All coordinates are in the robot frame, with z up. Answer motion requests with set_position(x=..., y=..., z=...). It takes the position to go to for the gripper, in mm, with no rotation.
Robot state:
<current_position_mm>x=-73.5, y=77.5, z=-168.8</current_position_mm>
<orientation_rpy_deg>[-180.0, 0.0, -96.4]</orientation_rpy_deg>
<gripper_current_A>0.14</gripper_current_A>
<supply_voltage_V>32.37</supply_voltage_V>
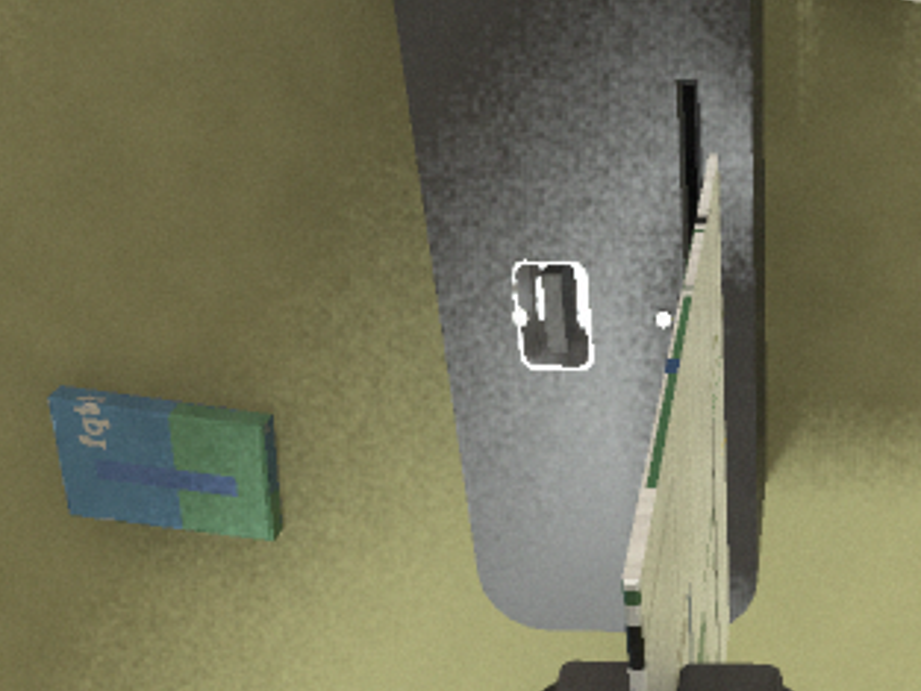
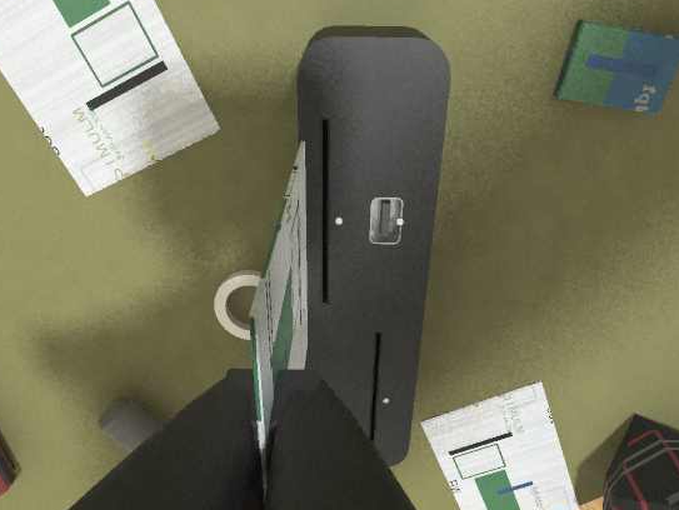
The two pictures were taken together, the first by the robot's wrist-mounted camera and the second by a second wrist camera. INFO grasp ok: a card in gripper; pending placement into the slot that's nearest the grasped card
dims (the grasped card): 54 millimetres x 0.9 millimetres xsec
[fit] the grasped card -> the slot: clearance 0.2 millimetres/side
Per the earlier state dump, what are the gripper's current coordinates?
x=-73.5, y=77.5, z=-168.8

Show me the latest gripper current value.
0.14 A
